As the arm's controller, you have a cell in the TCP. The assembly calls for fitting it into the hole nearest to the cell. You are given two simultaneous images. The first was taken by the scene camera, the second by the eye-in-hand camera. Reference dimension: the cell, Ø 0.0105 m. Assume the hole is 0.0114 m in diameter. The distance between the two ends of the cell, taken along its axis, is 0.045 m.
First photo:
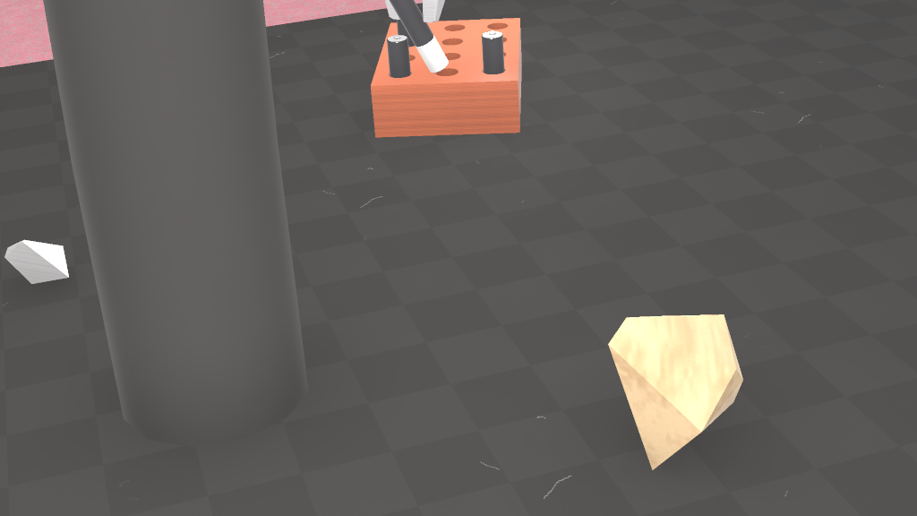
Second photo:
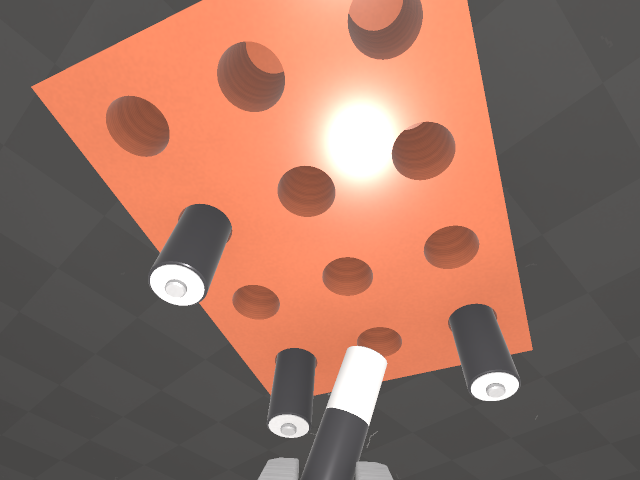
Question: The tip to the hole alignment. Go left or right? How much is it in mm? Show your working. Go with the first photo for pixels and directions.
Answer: Tip at [439, 66], hole at [446, 72]
Gap along the axis ≈ 3.0 mm
Pushed straight in, it lands at [439, 72]
Its miss has a component of 7.0 px left
Scale that way ≈ 2.02 px/mm
Offset = 7.0 / 2.02 = 3.5 mm
Answer: Right, 3.5 mm
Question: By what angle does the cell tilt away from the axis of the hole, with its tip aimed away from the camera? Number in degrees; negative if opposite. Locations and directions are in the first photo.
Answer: 6
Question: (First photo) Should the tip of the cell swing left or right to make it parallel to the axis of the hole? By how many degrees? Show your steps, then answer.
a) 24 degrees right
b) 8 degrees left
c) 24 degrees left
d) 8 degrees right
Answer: Tip at [439, 66]
30 mm back along its center line: [411, 16]
If it were straight, that would be at [435, 7]
The difference has a component of 25.1 px left
At about 2.07 px/mm, that's 25.1 / 2.07 = 12.1 mm
Its back end leans asin(12.1 / 30) = 24° that way, so its tip points right
Answer: c
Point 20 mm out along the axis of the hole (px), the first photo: [444, 33]
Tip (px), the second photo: [367, 355]
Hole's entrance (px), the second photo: [379, 342]
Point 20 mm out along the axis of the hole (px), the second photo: [385, 415]
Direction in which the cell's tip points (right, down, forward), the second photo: [0.36, -0.74, 0.57]
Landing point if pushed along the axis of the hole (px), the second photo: [366, 346]
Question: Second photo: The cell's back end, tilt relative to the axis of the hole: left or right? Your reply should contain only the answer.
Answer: Left
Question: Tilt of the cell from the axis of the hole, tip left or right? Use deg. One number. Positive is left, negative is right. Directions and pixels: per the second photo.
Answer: -20
